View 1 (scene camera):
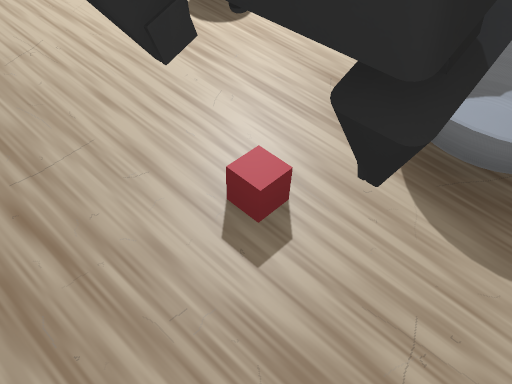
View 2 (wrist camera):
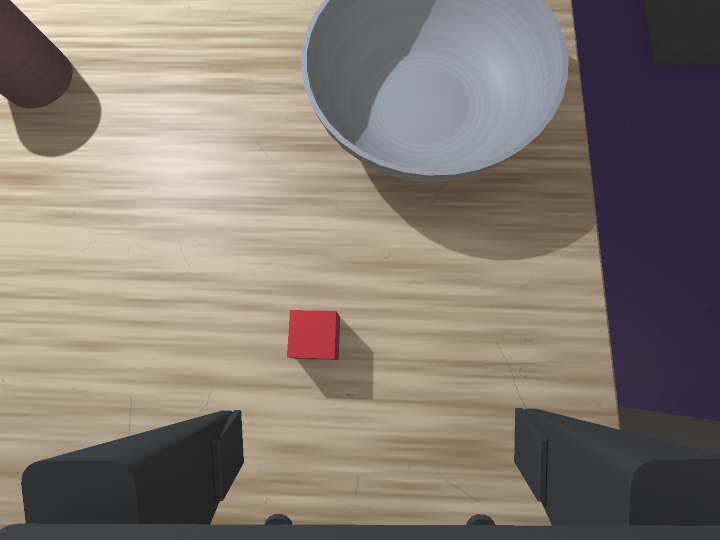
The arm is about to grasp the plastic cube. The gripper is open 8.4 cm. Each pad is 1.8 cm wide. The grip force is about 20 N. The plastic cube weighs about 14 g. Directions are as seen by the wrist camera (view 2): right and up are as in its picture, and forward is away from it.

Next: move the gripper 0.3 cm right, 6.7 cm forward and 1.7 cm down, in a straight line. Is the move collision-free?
Yes

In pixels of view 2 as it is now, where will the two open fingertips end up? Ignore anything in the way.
[288, 413] and [465, 412]
